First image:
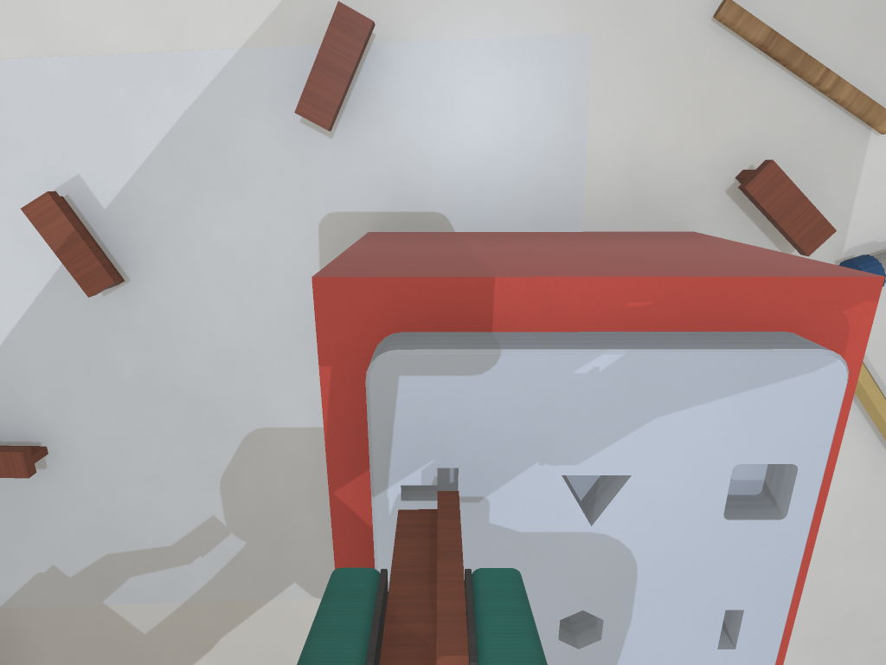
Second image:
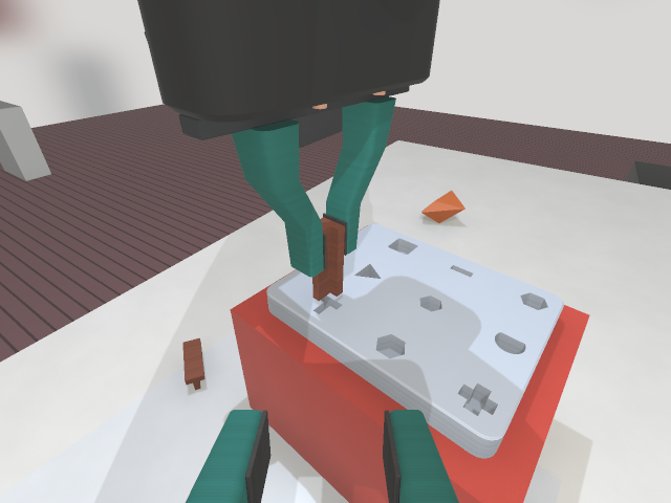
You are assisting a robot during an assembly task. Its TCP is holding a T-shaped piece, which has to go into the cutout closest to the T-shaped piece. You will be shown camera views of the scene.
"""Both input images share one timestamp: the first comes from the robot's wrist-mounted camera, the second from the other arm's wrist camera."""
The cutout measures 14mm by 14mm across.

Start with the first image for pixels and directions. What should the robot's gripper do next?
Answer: It's lined up and straight, so push it straight in.
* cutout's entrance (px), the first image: [429, 493]
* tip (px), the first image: [428, 517]
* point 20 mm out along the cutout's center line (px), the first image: [427, 551]
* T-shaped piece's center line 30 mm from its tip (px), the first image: [425, 630]
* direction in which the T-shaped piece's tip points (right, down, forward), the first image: [-0.01, -0.30, 0.95]
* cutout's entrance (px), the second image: [324, 305]
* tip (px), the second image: [324, 293]
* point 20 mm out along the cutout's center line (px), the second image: [324, 276]
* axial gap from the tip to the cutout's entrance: 9.0 mm
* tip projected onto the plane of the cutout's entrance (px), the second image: [324, 305]
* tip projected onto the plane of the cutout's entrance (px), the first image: [429, 493]
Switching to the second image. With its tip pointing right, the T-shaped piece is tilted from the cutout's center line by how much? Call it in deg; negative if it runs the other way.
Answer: 0
